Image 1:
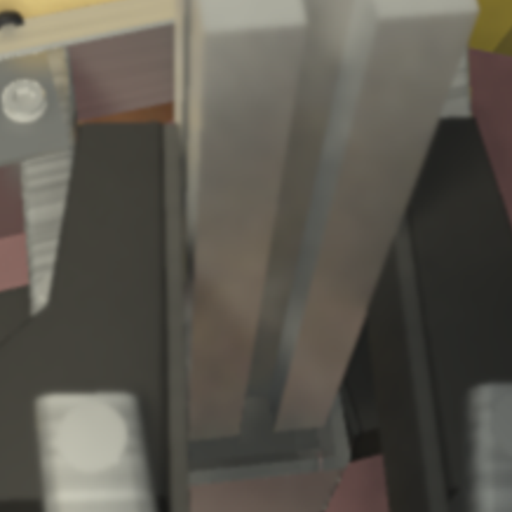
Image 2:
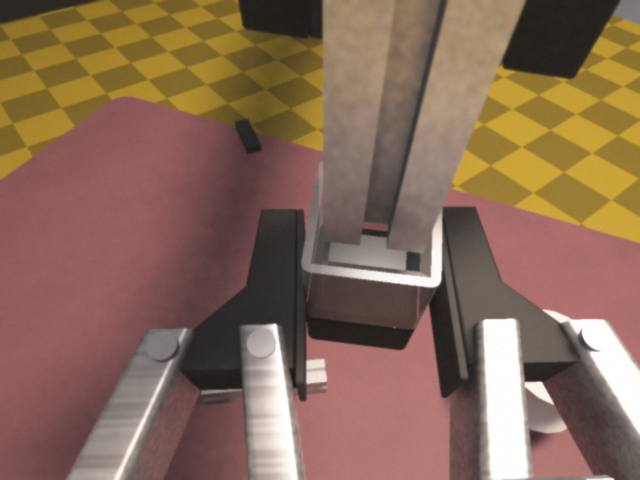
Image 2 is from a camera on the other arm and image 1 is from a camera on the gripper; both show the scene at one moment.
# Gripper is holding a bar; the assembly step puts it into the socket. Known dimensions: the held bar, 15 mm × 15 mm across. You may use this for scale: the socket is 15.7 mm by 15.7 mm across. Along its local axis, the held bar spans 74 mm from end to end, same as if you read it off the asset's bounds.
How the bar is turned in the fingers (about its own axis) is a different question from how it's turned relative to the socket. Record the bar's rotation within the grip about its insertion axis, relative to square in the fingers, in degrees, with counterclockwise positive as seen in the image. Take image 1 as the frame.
+5°
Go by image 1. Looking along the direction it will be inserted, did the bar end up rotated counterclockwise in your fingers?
Yes
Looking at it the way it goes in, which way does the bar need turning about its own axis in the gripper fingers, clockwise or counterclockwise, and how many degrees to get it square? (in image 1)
5° clockwise
